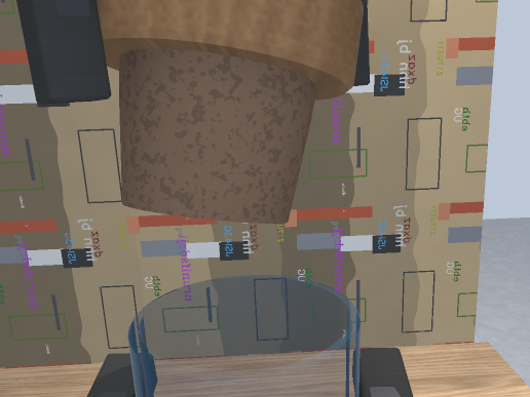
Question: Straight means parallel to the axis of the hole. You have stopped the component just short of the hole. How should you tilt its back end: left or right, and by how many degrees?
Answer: Left, 10°
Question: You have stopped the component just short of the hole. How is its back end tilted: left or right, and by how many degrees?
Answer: Right, 10°
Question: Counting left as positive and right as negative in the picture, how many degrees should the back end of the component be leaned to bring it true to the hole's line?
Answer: 10°
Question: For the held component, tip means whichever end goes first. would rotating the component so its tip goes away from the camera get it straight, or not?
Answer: yes
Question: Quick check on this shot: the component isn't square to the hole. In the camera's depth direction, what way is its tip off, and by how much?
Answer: Toward the camera, 10°
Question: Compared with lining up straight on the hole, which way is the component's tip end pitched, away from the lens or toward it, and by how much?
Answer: Toward the lens, 10°
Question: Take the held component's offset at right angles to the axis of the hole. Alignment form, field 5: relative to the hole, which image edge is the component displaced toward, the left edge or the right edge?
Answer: Left edge
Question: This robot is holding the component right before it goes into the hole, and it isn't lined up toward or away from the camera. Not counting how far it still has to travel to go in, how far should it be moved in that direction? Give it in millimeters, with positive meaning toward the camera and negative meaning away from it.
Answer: +14.9 mm
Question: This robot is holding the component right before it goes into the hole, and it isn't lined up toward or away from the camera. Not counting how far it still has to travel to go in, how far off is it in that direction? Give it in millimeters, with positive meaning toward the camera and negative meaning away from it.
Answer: -14.9 mm
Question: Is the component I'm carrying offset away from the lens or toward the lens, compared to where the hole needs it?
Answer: It's offset away from the lens.
